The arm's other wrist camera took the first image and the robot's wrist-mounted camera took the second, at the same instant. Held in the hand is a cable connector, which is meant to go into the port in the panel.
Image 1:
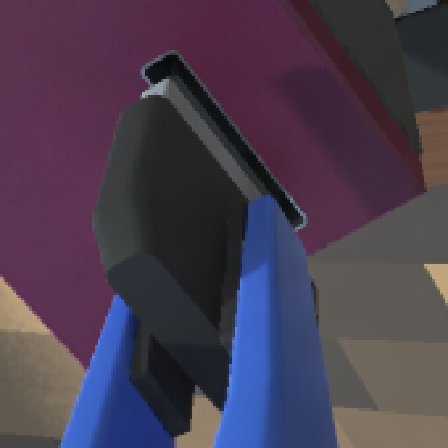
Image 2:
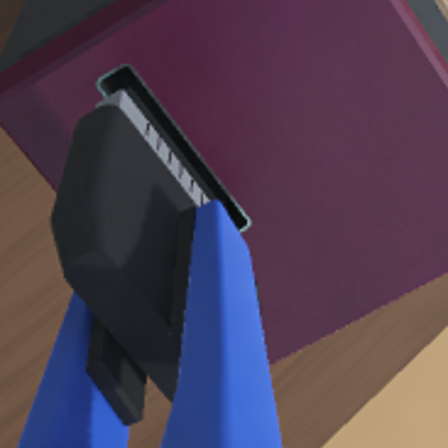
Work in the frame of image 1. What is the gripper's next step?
It's lined up and straight, so guide it straight in.
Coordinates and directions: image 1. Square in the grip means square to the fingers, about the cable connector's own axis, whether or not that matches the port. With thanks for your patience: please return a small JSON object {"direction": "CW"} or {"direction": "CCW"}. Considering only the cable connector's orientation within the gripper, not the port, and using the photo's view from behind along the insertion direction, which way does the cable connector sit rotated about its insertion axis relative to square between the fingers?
{"direction": "CCW"}
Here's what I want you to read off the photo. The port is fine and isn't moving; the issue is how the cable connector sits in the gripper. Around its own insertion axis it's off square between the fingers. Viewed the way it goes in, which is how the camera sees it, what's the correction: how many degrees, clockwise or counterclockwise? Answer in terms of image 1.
6 degrees clockwise
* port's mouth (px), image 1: (226, 148)
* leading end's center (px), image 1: (224, 172)
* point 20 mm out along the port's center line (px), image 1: (218, 235)
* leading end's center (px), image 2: (173, 177)
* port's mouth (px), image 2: (175, 155)
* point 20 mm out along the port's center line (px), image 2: (168, 236)
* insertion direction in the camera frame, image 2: [0.00, -0.35, 0.94]
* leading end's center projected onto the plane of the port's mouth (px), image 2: (175, 155)
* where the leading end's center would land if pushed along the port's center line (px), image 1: (226, 148)
